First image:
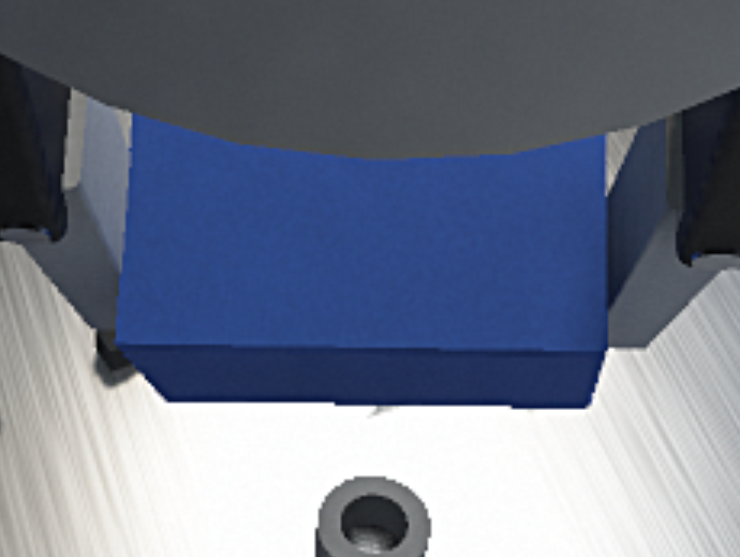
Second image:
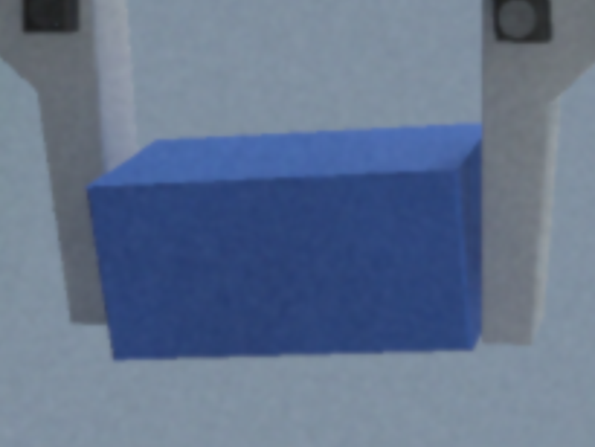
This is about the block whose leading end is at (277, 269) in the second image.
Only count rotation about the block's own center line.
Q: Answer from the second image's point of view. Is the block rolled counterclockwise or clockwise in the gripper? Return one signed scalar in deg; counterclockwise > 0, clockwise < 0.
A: 5

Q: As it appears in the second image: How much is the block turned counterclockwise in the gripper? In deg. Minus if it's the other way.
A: 5

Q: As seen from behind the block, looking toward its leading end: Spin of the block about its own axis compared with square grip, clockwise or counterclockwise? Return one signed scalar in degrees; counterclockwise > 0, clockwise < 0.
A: -5
